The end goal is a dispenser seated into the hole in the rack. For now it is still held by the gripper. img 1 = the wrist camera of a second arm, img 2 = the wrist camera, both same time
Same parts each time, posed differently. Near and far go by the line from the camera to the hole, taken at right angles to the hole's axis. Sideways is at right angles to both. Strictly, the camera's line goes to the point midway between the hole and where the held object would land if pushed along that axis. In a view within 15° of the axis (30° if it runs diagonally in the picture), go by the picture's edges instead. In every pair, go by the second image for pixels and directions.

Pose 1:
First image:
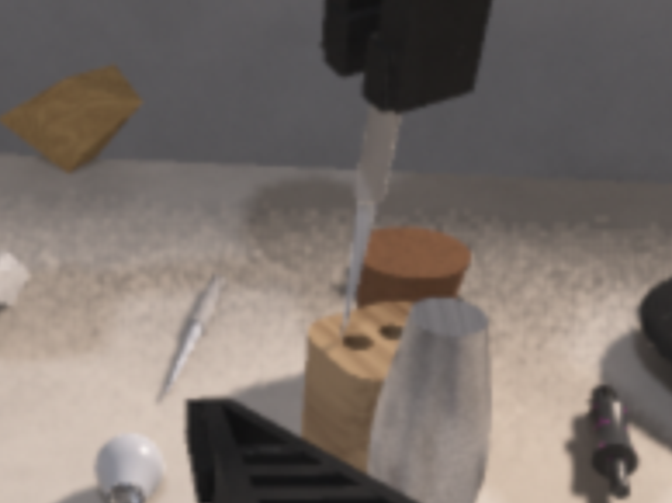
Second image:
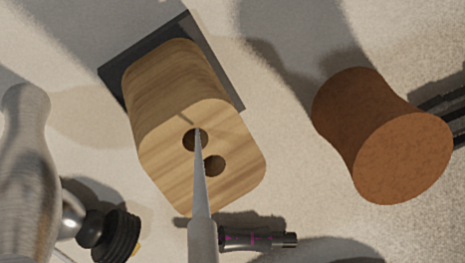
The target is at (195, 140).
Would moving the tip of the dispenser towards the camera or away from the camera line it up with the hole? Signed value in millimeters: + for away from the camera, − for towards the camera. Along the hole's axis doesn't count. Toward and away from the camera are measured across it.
+4.1
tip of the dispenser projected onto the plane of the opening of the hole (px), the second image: (196, 127)
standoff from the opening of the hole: 1.4 mm

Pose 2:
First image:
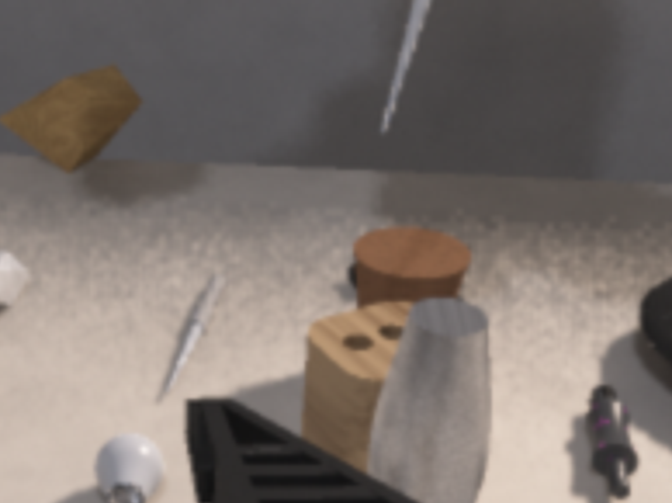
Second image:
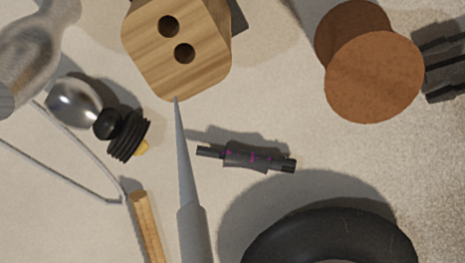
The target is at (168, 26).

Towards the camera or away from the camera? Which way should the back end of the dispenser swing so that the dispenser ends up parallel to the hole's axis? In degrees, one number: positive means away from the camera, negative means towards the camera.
-10

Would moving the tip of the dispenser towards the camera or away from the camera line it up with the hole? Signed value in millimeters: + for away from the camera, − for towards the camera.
-0.3
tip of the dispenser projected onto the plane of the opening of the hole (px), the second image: (186, 31)
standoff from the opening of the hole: 60.4 mm

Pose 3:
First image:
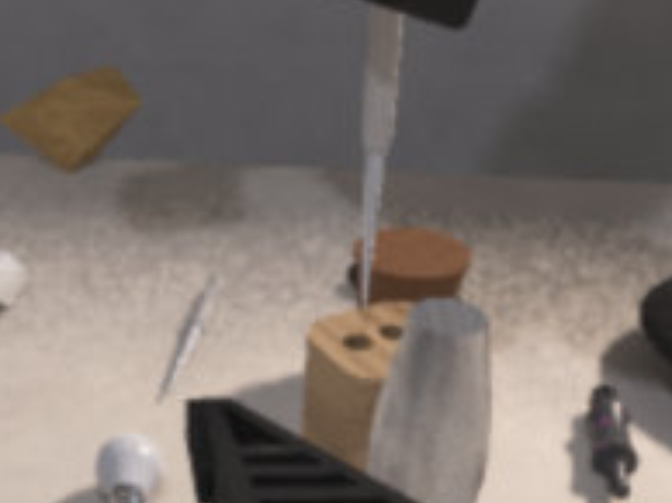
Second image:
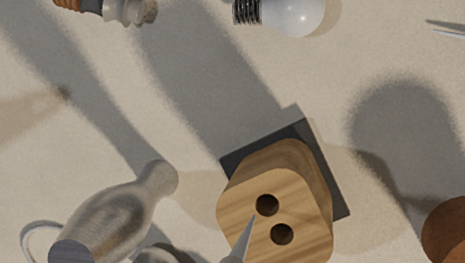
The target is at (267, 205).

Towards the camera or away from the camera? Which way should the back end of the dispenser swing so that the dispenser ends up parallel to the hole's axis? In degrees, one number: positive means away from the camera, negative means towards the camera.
+1
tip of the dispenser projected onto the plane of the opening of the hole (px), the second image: (258, 204)
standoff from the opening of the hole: 13.2 mm
